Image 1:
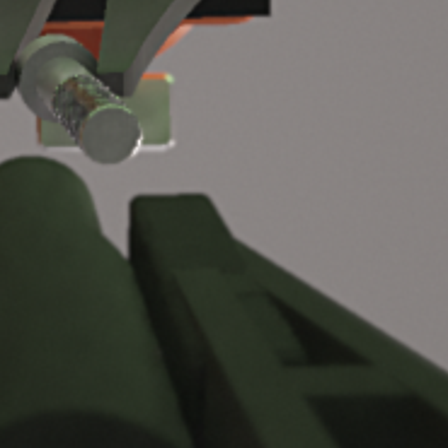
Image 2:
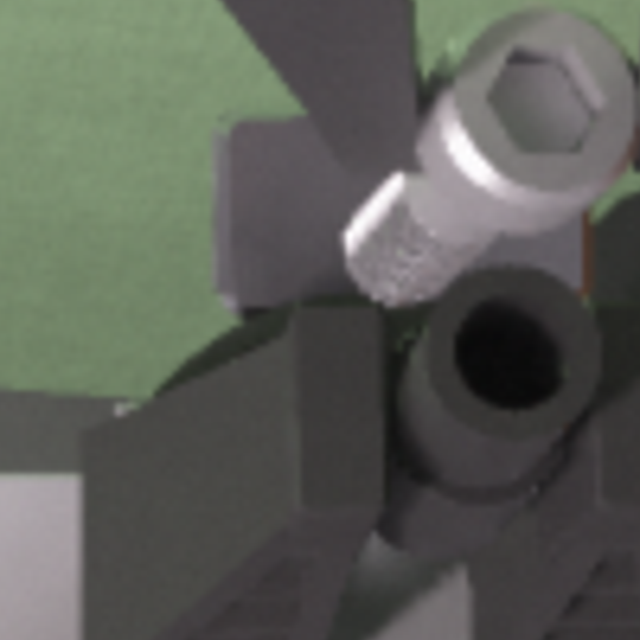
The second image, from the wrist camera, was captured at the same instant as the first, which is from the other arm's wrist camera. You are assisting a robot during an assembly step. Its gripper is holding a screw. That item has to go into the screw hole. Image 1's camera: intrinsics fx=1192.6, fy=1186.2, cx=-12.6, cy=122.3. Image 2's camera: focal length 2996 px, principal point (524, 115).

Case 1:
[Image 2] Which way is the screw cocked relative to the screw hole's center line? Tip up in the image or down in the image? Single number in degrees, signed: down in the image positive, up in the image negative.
0
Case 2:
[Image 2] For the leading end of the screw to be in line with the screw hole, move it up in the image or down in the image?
down
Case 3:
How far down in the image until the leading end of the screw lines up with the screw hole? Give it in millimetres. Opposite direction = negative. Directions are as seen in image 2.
2.2
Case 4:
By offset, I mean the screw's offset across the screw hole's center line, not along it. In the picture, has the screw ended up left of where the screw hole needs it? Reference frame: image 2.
Yes
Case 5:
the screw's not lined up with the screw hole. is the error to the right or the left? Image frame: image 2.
to the left
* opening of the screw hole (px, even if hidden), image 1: (30, 217)
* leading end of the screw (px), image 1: (111, 135)
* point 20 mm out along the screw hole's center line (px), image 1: (23, 164)
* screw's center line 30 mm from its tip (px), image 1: (63, 85)
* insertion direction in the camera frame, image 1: [0.01, 0.25, -0.97]
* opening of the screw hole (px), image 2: (513, 351)
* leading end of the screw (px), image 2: (398, 250)
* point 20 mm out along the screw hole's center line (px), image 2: (550, 295)
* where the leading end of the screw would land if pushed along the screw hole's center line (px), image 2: (371, 319)
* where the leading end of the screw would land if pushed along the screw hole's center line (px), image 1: (134, 192)
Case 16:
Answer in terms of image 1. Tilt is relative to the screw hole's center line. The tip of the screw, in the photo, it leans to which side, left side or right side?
right
